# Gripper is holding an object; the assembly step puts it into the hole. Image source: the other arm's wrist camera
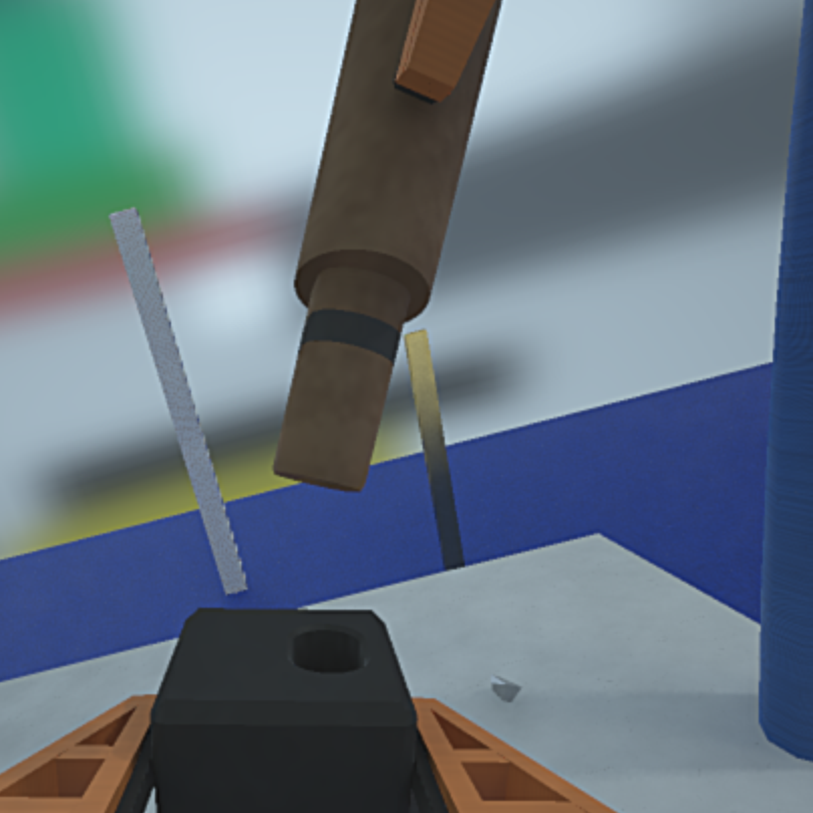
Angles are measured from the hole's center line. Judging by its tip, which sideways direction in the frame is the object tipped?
Left
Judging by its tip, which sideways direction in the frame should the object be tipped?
Right
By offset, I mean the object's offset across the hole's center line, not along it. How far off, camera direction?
12.2 mm too close to the camera.
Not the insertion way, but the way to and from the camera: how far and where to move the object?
12.2 mm farther from the camera
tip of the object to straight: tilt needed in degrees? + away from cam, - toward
+14°
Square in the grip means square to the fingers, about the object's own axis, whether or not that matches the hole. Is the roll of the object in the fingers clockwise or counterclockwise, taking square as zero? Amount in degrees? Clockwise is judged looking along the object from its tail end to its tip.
clockwise, 2°
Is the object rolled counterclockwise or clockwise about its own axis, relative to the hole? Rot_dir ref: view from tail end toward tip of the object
counterclockwise
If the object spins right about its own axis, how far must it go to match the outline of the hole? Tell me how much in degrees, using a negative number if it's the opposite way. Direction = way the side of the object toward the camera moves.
-4
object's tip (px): (315, 482)
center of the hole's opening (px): (327, 646)
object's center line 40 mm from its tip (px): (400, 116)
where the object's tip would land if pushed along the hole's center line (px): (310, 685)
